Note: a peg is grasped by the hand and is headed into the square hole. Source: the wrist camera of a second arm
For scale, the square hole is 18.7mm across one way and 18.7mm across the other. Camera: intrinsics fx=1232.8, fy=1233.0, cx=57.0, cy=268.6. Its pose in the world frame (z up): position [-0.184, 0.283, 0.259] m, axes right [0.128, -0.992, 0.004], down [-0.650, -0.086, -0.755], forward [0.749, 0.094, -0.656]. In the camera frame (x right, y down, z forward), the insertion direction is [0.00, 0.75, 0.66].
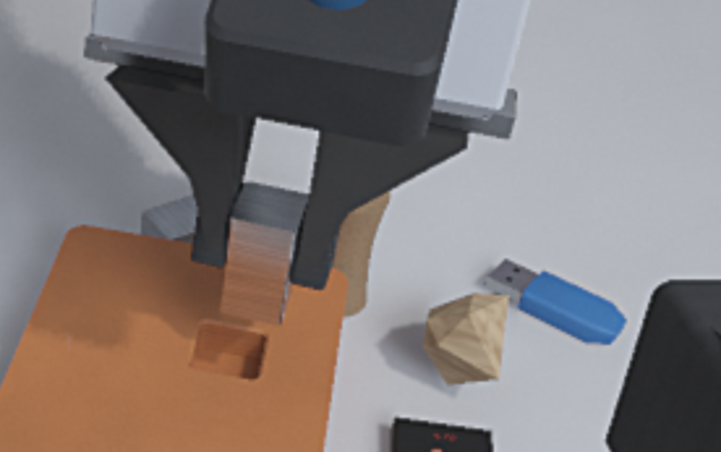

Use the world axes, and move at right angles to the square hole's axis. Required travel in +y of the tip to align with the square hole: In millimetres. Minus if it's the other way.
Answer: 6

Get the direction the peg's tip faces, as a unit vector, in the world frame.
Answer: [0.00, 0.00, -1.00]

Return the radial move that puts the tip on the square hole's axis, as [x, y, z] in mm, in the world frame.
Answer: [0.4, 5.5, 0.0]

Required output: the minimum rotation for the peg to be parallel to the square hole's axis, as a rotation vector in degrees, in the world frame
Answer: [0, 0, 0]
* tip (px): (256, 299)
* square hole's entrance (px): (228, 348)
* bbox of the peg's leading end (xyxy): [218, 273, 293, 326]
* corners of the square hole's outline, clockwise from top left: (201, 320), (267, 332), (257, 379), (188, 365)
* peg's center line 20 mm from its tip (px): (265, 240)
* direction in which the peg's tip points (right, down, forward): [0.00, 0.76, 0.65]
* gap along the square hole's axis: 19 mm
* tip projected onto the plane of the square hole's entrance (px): (248, 351)
